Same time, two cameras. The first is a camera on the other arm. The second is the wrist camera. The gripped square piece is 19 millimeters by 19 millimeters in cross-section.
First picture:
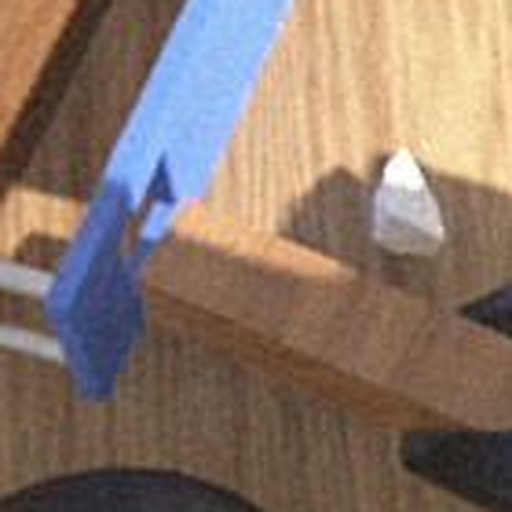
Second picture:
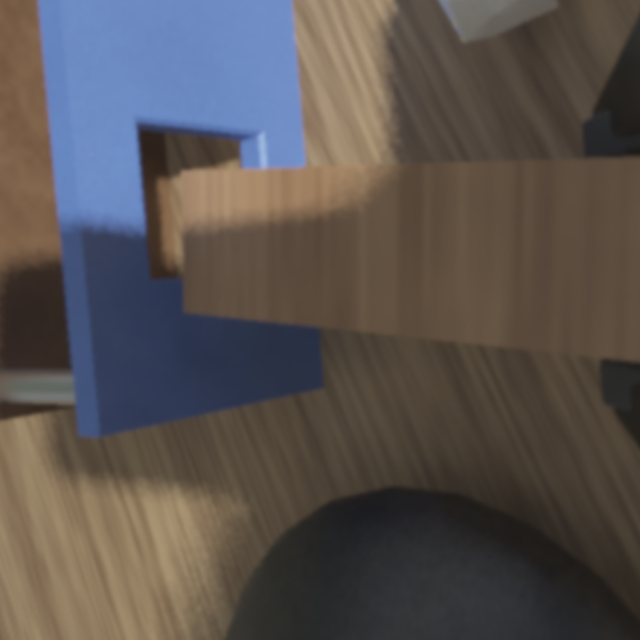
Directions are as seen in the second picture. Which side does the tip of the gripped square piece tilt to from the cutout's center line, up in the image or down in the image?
Up

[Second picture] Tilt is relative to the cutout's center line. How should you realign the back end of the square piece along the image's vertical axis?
Tilt it up

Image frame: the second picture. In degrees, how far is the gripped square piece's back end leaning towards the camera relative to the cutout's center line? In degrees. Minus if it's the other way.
-0.6
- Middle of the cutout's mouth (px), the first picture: (150, 225)
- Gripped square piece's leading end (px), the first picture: (165, 259)
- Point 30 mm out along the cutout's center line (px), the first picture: (296, 270)
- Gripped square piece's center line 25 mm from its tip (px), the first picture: (282, 311)
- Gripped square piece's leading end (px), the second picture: (237, 241)
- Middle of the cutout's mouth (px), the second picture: (211, 202)
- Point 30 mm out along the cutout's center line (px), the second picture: (364, 176)
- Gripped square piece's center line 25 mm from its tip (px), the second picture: (373, 246)
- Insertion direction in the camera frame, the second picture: [-0.82, 0.05, 0.57]
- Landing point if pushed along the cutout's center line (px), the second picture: (212, 244)
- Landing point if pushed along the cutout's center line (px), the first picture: (138, 251)
